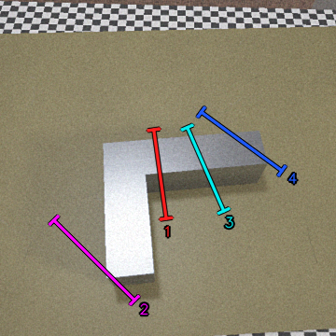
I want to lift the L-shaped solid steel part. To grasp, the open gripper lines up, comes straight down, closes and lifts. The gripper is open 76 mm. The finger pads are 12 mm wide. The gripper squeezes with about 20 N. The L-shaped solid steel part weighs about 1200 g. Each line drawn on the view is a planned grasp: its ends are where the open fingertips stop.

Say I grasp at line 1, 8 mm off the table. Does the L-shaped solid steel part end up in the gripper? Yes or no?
Yes
